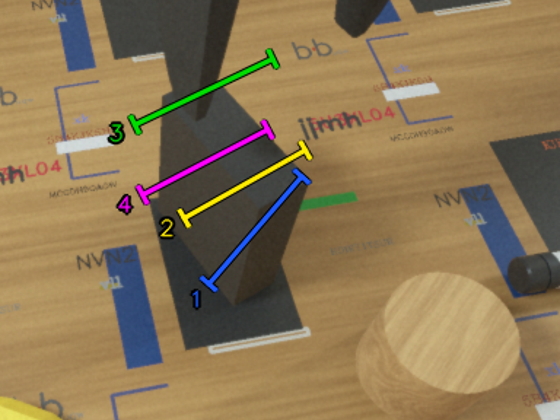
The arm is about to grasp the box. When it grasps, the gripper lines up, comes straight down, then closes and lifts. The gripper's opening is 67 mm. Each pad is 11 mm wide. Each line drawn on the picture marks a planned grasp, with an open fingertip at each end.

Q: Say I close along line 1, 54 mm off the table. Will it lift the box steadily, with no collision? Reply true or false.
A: true
